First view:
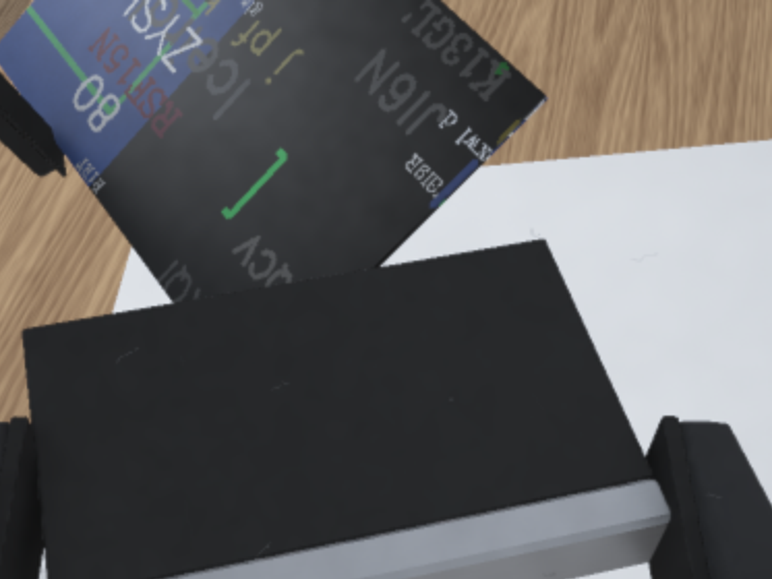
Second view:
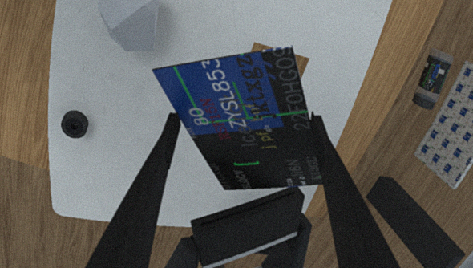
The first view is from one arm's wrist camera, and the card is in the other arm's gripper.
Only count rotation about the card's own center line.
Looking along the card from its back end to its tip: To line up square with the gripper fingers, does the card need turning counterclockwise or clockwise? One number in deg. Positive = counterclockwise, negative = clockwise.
7

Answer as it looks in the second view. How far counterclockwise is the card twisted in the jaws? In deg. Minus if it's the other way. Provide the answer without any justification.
-7

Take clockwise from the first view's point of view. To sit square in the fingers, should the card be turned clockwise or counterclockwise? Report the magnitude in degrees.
clockwise, 7°

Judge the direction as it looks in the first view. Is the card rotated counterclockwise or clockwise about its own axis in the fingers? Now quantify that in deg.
counterclockwise, 7°
